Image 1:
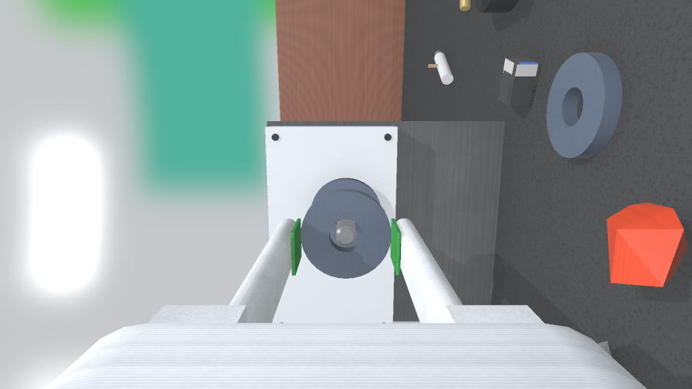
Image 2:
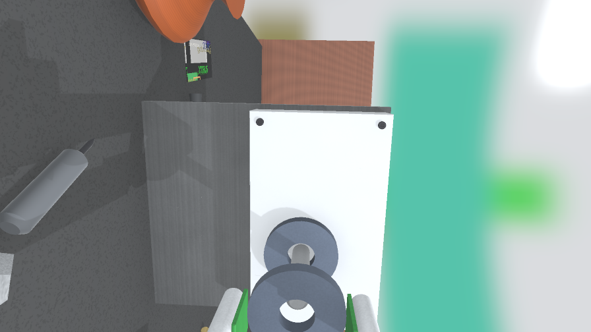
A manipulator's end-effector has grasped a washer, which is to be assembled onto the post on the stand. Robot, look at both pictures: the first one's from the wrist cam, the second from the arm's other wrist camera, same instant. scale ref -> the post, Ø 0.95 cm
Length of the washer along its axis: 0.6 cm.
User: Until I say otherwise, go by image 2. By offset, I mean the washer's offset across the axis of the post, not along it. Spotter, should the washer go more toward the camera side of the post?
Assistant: Yes

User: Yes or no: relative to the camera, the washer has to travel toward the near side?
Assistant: Yes
